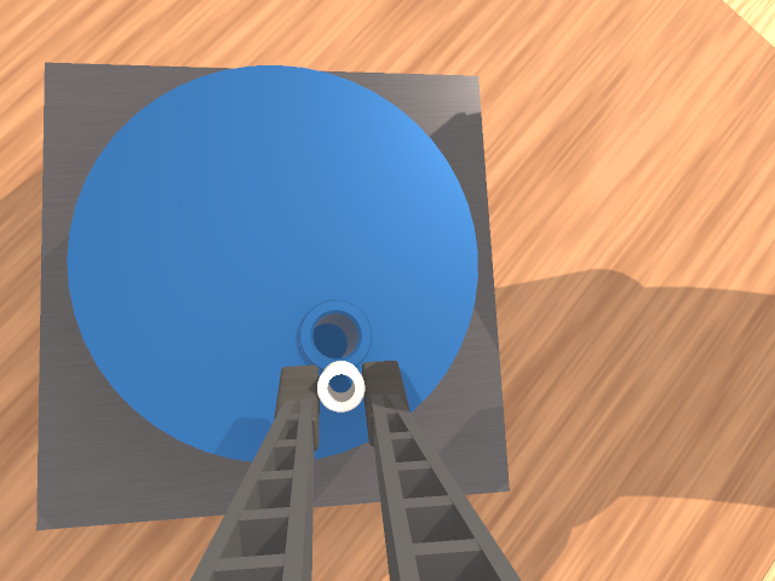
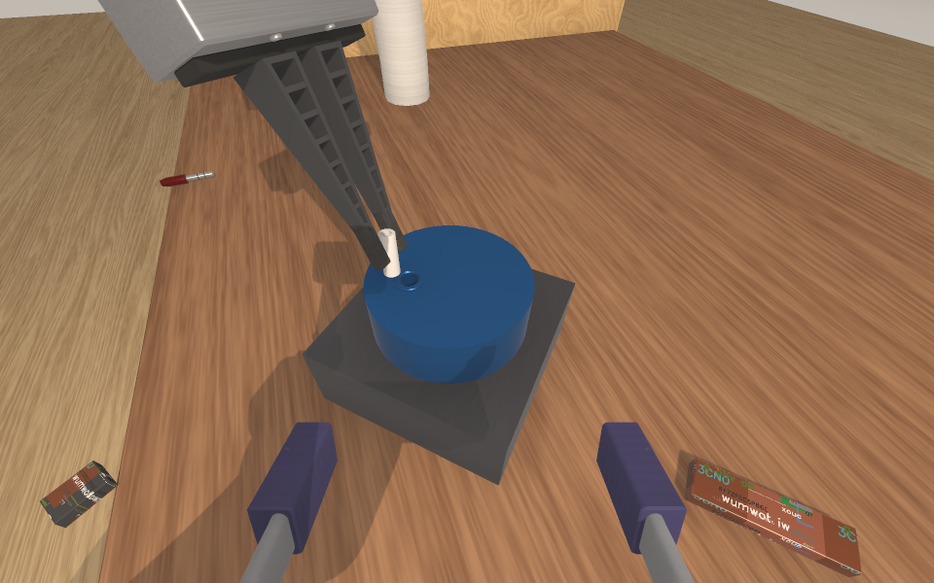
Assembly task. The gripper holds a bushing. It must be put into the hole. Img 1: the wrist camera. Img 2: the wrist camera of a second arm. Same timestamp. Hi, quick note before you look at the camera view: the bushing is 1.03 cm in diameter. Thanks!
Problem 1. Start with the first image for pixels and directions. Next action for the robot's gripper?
Tilt the bushing's rear end 6° to the right and 5° toward the top of the picture, pivoting on its tip. Move the bushing 1 mm to the left and 12 mm toward the top of the picture. Then guide it straight in.

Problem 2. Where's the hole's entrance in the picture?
(336, 335)

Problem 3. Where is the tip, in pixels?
(340, 381)

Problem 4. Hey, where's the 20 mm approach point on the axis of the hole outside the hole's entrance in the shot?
(344, 328)

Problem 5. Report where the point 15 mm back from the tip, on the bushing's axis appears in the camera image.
(340, 384)

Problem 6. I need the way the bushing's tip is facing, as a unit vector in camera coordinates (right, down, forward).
[-0.07, 0.07, 0.99]

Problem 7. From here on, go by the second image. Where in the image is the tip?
(392, 272)

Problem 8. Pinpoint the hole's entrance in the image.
(409, 278)

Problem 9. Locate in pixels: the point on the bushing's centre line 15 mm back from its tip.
(389, 252)

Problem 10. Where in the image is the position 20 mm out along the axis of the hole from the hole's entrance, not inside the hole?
(406, 254)

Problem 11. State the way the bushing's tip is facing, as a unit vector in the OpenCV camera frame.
[0.00, 0.76, 0.64]

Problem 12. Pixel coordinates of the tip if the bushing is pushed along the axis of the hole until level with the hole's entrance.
(392, 273)

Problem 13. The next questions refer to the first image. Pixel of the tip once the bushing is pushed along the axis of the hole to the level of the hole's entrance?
(340, 381)

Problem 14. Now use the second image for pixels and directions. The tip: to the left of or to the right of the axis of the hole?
left

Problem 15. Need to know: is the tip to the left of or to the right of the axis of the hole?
left
